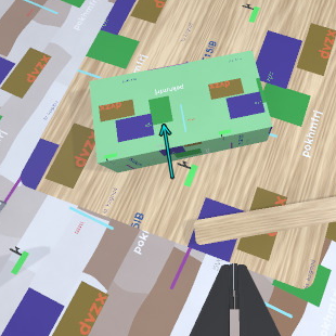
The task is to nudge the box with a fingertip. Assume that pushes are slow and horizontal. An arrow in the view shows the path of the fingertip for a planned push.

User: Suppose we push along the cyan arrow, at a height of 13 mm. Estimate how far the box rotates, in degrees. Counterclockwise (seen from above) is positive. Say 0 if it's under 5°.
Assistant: -19
